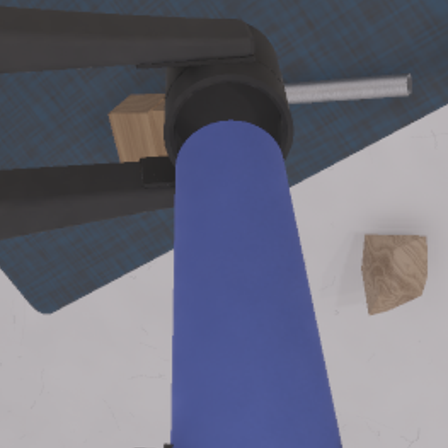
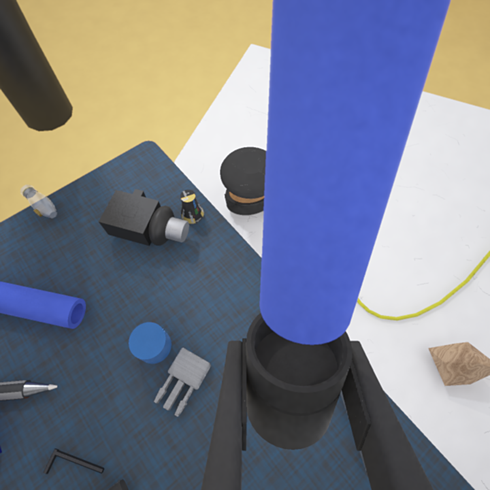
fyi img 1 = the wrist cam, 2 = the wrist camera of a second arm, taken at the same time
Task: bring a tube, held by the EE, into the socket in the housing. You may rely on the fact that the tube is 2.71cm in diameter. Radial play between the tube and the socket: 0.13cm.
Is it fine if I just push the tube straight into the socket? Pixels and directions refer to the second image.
Yes. It's lined up and straight, so slide it straight in.

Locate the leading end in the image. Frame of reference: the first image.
(229, 169)

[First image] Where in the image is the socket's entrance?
(228, 134)

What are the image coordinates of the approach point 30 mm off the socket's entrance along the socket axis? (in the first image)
(233, 191)

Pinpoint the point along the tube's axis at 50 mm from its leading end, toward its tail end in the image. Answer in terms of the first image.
(240, 289)

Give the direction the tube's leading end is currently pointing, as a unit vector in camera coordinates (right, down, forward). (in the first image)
[0.02, -0.53, 0.85]

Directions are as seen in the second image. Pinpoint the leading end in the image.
(305, 305)

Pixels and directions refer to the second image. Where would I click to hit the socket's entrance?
(298, 342)

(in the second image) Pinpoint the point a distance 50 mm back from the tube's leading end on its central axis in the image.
(332, 145)

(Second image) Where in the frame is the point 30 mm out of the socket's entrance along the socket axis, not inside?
(309, 278)

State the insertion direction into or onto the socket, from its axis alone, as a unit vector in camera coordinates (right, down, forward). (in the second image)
[0.00, 0.77, 0.64]

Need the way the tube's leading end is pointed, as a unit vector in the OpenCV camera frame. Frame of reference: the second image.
[0.00, 0.77, 0.64]

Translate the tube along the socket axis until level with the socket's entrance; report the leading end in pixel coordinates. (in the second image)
(298, 343)

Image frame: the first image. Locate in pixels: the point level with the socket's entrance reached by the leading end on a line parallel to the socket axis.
(226, 134)

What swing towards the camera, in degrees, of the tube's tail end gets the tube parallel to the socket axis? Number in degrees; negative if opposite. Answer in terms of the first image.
0
